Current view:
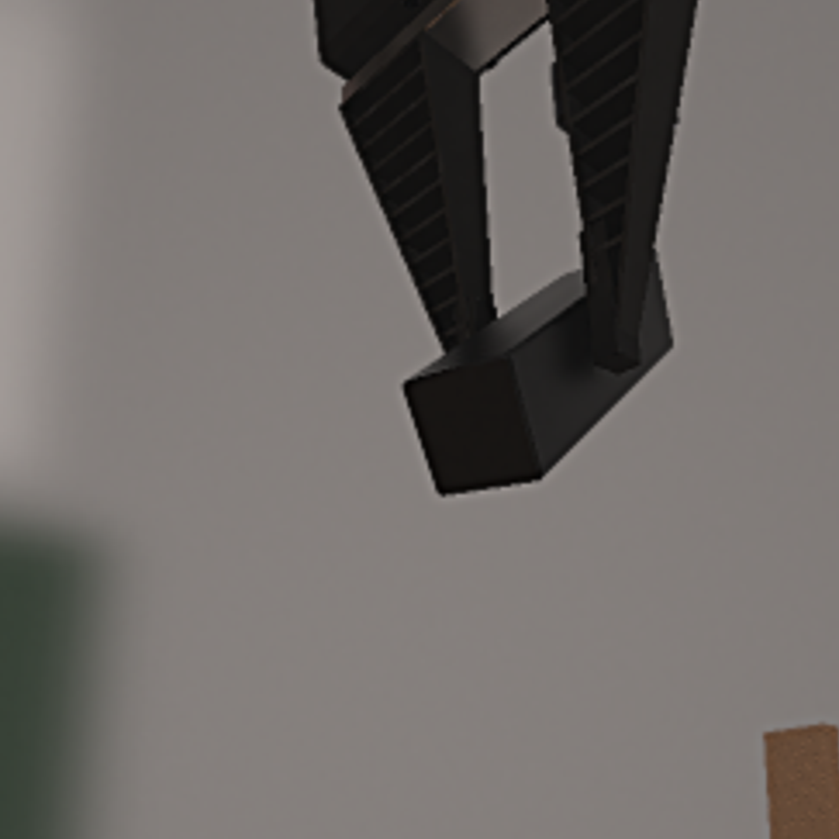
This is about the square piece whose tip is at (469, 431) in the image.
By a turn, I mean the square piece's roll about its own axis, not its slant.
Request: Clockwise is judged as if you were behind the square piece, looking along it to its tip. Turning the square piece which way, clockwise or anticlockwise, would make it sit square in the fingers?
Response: clockwise
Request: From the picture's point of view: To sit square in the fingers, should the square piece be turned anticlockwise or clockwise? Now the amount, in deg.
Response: anticlockwise, 10°
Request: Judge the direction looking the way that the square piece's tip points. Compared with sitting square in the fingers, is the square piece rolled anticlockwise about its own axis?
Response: yes
